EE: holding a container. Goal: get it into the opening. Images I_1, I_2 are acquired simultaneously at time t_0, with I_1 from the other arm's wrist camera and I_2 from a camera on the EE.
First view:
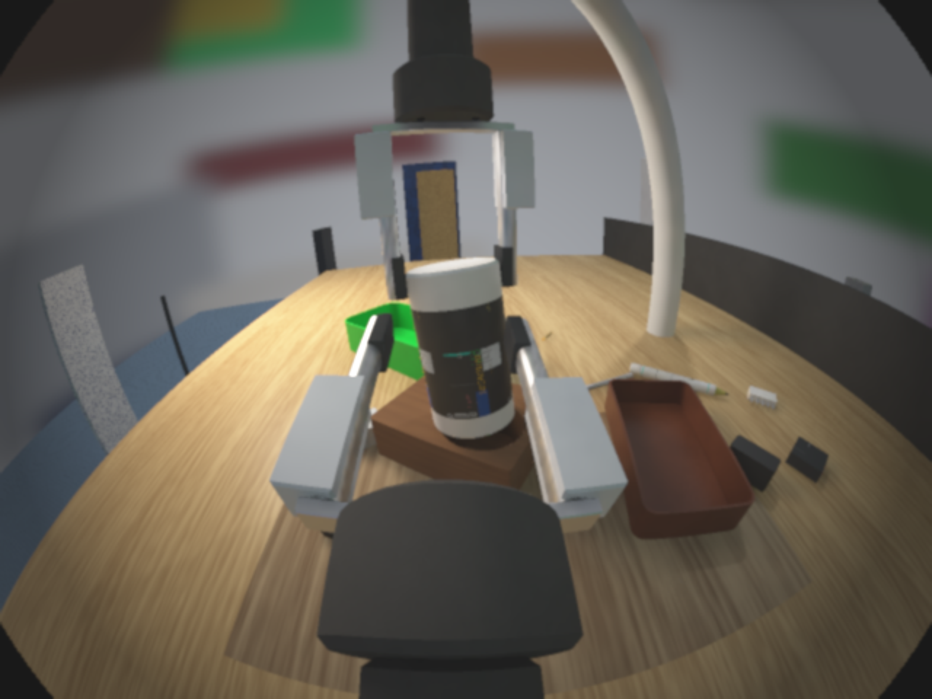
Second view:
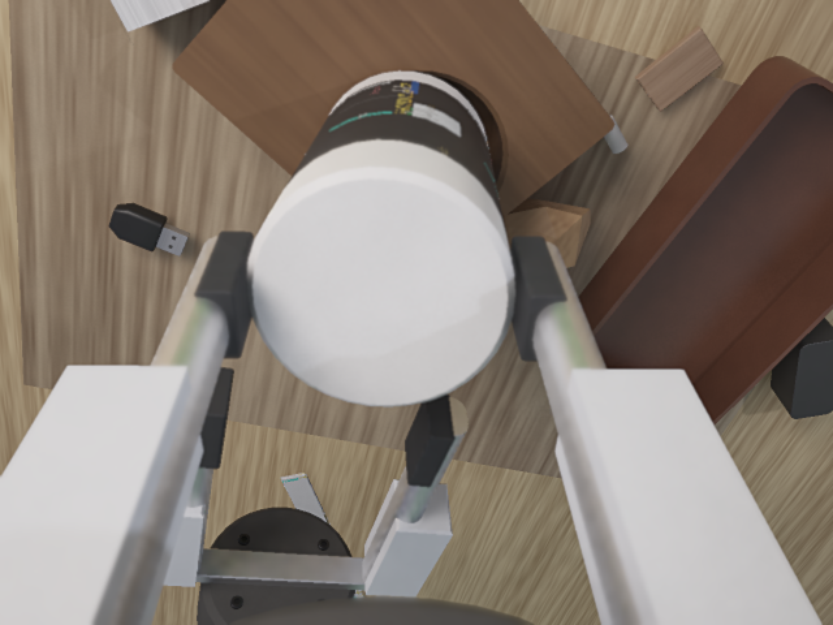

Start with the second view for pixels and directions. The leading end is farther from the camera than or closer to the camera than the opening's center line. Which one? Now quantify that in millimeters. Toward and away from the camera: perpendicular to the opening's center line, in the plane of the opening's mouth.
4 mm closer
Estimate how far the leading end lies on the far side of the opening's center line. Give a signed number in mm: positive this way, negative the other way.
-4
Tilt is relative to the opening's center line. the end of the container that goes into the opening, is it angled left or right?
right
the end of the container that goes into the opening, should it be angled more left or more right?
left
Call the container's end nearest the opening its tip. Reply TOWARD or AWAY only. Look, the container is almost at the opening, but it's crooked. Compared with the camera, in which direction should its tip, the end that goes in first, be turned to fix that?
TOWARD
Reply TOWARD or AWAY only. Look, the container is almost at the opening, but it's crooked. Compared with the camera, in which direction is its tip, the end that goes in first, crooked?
AWAY
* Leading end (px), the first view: [474, 415]
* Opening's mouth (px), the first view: [483, 421]
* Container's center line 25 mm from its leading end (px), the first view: [470, 388]
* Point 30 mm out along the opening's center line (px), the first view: [482, 390]
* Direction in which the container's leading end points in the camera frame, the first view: [0.14, 0.93, 0.35]
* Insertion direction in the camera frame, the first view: [0.05, 0.90, 0.42]
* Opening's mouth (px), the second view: [420, 160]
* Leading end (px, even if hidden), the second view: [404, 157]
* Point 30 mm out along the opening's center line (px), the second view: [423, 193]
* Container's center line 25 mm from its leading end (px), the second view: [400, 177]
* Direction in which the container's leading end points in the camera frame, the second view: [0.03, -0.48, 0.88]
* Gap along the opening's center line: 5 mm
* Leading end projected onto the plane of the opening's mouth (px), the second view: [404, 152]
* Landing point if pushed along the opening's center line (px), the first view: [474, 420]
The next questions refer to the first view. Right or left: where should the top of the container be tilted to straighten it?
right
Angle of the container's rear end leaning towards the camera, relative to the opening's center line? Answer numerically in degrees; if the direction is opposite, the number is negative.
-4
